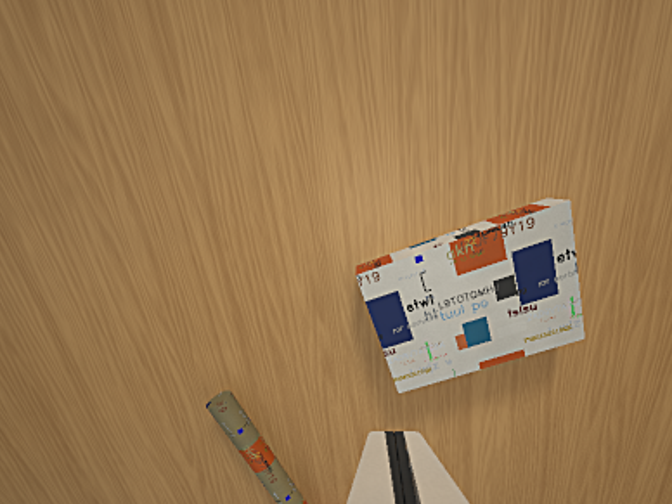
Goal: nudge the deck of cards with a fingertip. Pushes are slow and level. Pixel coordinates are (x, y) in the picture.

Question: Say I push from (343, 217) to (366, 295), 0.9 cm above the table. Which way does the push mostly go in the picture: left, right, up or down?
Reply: down

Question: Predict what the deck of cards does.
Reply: It slides, and turns counterclockwise by about 15° (seen from above).
